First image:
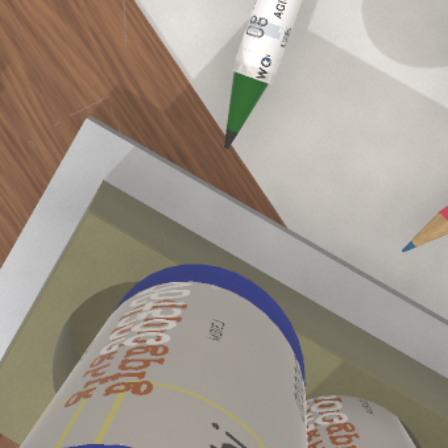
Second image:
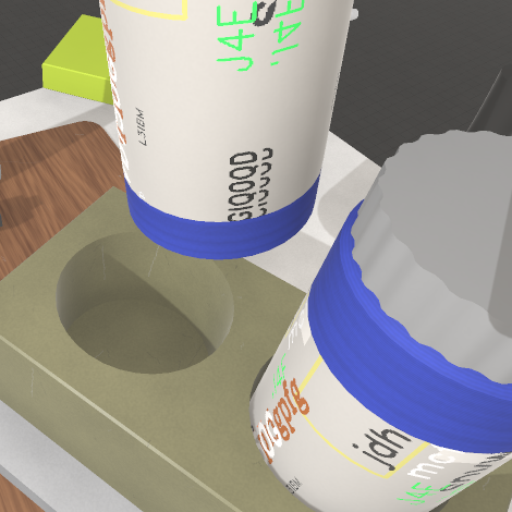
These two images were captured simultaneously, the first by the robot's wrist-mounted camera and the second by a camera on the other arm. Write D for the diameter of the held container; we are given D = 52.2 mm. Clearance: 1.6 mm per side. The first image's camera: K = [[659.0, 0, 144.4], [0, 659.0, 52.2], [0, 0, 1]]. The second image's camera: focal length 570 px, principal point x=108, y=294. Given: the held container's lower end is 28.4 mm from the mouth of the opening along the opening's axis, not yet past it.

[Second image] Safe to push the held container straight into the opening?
No. Swing the held container's tail end 11° to the right, pivoting on its leading end. Shift the held container 15.0 mm to the left and 18.6 mm nearer to the camera. Then guide it straight in.
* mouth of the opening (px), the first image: x=142, y=371
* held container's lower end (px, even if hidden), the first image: x=202, y=361
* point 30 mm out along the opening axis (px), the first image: x=137, y=428
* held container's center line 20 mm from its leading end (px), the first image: x=190, y=401
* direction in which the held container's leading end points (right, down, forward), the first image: [0.22, -0.01, 0.98]
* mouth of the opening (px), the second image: x=145, y=296
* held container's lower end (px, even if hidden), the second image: x=218, y=197
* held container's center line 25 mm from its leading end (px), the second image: x=220, y=122
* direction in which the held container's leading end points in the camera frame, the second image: [0.13, 0.63, 0.76]
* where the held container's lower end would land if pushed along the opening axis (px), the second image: x=201, y=262
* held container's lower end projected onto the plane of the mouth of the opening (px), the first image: x=197, y=316
